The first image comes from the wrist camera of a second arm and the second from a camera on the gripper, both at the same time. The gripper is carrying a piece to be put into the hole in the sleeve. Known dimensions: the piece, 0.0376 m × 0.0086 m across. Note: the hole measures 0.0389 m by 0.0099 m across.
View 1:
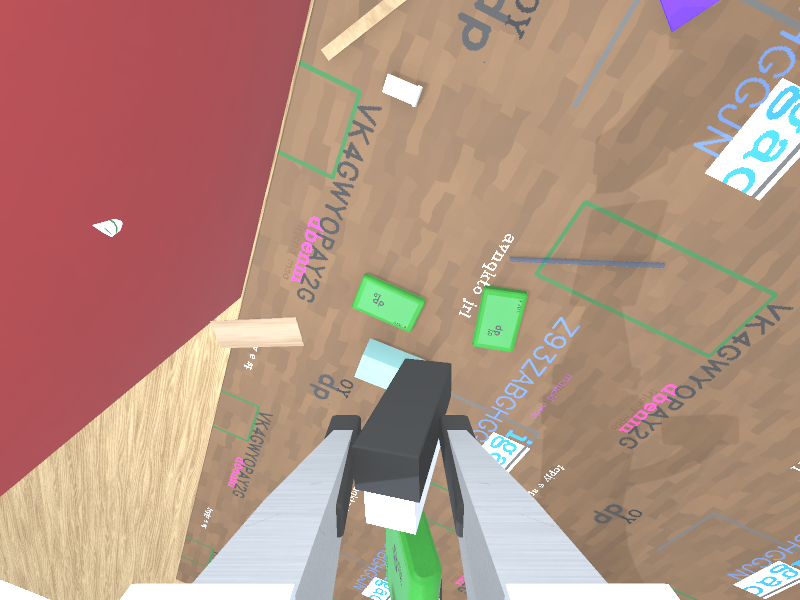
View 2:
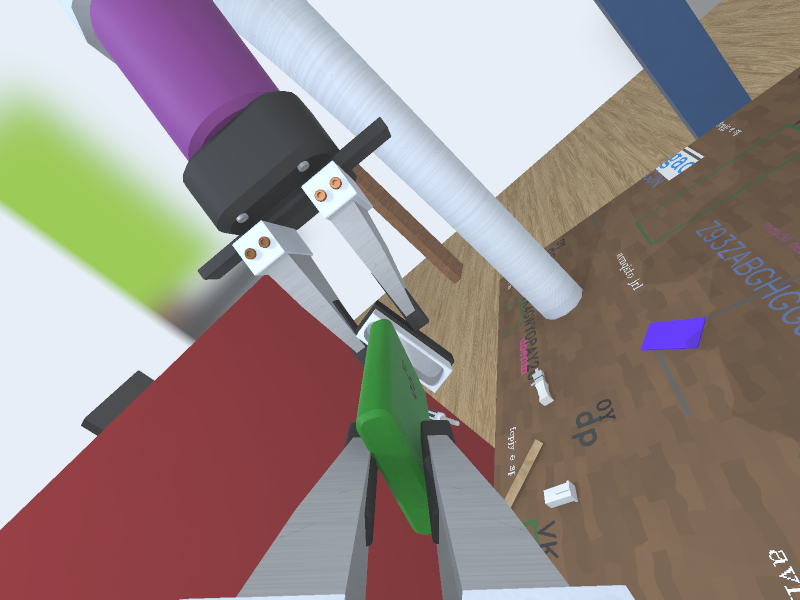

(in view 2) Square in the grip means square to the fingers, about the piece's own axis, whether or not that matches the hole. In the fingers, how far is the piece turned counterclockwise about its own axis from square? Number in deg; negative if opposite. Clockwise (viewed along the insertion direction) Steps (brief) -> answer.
Across its tip, its midline runs from (391, 364) to (406, 358)
Square in the fingers, that would run from (390, 361) to (406, 361)
So it's rolled about 23° counterclockwise
=> 23
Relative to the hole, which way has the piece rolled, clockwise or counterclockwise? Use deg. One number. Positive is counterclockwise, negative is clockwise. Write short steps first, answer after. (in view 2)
Across its tip, its midline runs from (391, 364) to (406, 358)
Matched to the hole, that would run from (393, 367) to (403, 355)
So it's rolled about 30° clockwise
=> -30
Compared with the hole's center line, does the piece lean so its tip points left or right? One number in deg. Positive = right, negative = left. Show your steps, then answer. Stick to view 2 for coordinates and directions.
Tip at (398, 361)
50 mm back along its center line: (401, 449)
If it were straight, that would be at (391, 424)
The difference has a component of 12.1 px right
At about 3.95 px/mm, that's 12.1 / 3.95 = 3.1 mm
Its tail end leans asin(3.1 / 50) = 4° that way, so its tip points left
=> -4
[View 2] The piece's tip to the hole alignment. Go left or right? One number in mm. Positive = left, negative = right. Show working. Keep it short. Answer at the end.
Tip at (398, 361), hole at (404, 354)
Gap along the axis ≈ 14.0 mm
Pushed straight in, it lands at (399, 351)
Its miss has a component of 5.0 px left
Scale that way ≈ 2.38 px/mm
Offset = 5.0 / 2.38 = 2.1 mm
=> -2.1
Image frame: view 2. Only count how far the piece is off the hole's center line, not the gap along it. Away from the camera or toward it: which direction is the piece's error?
Toward the camera.
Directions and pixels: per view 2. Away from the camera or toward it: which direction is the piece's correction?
Away from the camera.
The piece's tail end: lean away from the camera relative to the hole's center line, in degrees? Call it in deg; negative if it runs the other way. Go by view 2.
8
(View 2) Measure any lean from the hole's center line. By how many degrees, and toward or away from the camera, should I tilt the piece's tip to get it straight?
8 degrees, away from the camera.
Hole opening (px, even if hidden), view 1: (412, 468)
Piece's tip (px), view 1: (410, 513)
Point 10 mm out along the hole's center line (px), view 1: (413, 496)
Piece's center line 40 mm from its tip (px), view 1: (407, 588)
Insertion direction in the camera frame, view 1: [-0.03, -0.95, -0.30]
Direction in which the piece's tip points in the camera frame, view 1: [0.02, -0.90, -0.44]
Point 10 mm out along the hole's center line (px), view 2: (404, 361)
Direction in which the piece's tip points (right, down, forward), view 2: [-0.02, -0.29, 0.96]
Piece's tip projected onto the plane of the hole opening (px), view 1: (409, 474)
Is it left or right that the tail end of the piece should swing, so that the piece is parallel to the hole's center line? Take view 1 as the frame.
Right
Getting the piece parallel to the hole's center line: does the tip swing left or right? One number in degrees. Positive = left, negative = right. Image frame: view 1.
3
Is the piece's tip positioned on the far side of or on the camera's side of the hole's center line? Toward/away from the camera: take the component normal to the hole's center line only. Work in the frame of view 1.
Camera's side
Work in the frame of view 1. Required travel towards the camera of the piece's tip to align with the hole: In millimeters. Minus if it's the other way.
-2.2
